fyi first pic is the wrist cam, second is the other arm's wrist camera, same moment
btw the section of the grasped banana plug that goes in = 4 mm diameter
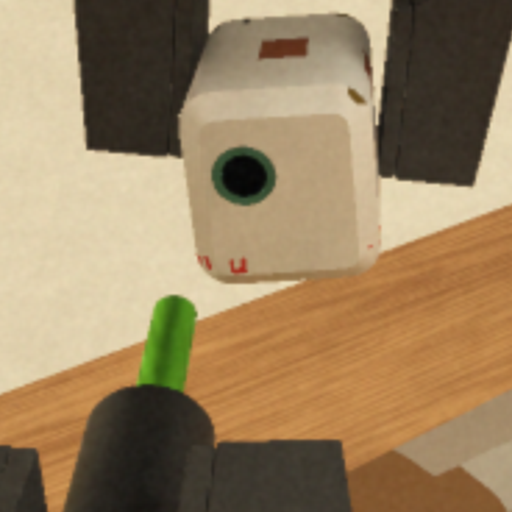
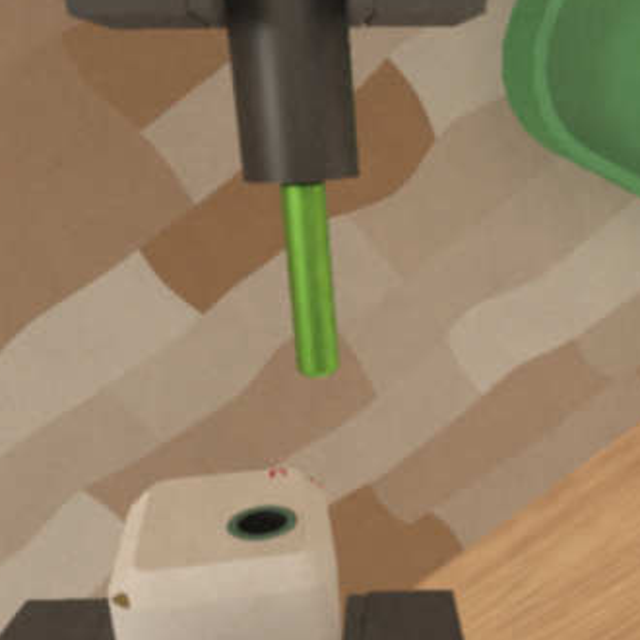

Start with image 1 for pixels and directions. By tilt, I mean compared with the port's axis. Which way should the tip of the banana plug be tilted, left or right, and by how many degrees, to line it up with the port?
Right, 2 degrees

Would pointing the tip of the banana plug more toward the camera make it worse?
Yes

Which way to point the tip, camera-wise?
Away from the camera.

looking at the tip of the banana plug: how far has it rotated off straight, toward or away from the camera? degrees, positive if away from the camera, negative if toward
-3°

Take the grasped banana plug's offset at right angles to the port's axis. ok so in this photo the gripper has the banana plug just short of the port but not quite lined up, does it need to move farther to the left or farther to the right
farther to the right

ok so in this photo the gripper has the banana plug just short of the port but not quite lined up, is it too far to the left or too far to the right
too far to the left

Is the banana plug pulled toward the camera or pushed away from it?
pushed
